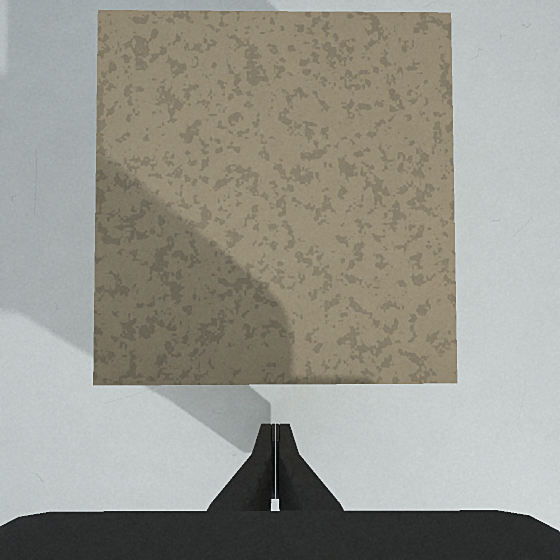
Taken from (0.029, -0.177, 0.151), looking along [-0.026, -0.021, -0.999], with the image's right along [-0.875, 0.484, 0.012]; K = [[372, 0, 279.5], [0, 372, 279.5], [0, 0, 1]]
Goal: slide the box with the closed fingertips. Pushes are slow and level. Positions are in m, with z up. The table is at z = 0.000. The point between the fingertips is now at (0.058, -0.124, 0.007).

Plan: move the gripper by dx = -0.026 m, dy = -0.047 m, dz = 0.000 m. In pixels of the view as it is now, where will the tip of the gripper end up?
(275, 308)

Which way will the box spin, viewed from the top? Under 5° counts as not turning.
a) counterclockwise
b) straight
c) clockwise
b
